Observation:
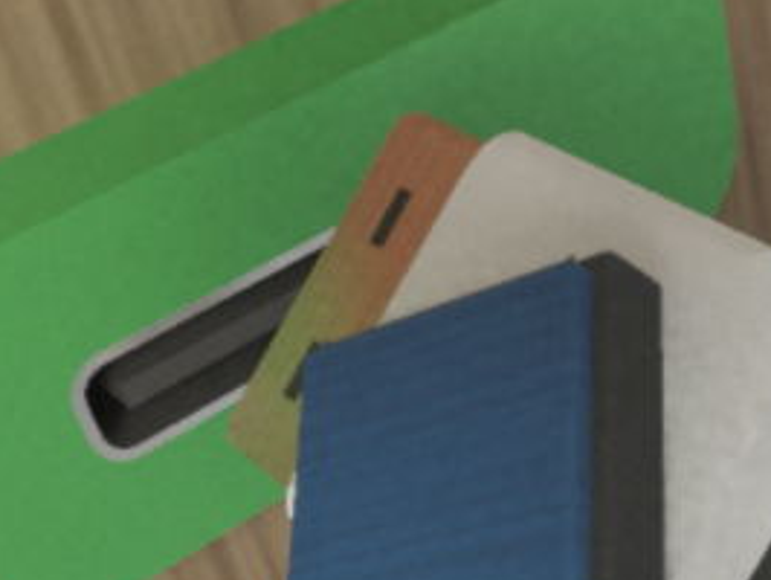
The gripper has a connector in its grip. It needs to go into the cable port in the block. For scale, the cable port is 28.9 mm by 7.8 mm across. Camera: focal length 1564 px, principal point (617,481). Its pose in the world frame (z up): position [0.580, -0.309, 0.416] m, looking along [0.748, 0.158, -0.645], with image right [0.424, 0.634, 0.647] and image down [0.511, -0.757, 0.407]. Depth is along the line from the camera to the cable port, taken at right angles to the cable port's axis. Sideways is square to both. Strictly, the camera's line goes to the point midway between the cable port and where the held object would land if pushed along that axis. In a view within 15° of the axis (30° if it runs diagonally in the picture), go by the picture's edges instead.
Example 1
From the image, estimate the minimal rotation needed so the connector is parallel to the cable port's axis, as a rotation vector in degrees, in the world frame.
[0, -2, 0]

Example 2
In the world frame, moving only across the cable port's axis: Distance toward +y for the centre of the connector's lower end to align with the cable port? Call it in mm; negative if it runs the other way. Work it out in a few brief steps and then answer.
Move toward the bottom of the picture ≈ 6.4 mm, along [0.18, -0.98, 0.00]
Move further from the camera ≈ 1.7 mm, along [0.98, 0.18, 0.00]
y: 6.4 × -0.98 + 1.7 × 0.18 = -6.0 mm
Answer: -6.0

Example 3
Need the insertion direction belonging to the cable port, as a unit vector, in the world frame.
[0.00, 0.00, -1.00]

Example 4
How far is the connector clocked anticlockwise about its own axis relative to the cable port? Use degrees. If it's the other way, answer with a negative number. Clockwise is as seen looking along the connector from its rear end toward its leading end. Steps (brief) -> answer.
Across its leading end, its midline runs from (251,454) to (439,122)
Matched to the cable port, that would run from (181,382) to (492,206)
So it's rolled about 38° anticlockwise
Answer: 38

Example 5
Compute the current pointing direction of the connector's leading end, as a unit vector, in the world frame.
[-0.03, 0.00, -1.00]

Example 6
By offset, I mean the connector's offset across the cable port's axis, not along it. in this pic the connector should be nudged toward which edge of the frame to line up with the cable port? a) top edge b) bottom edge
b

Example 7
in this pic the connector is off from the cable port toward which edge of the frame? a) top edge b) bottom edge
a

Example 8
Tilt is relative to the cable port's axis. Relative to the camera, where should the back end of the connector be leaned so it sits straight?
Toward the camera

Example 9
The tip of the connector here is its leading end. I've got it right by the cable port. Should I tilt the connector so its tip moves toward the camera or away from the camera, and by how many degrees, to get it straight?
Tip away from the camera, 2°

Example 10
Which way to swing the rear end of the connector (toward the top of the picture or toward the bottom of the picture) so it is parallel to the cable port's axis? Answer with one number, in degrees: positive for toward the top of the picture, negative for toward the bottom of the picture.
0

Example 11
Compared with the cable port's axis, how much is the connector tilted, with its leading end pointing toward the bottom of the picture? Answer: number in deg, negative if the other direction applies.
0

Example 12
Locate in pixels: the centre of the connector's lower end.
(344,289)

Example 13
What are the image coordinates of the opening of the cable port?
(255,330)

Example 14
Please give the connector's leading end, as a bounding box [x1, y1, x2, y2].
[227, 110, 459, 459]

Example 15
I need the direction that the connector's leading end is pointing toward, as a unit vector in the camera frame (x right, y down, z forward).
[-0.66, -0.42, 0.62]

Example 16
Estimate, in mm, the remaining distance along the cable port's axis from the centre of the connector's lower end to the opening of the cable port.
8.7 mm

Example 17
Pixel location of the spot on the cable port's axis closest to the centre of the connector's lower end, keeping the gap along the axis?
(313,370)

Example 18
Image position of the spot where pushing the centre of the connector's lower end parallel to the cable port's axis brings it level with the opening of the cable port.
(285,253)

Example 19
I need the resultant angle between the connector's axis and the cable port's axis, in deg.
2
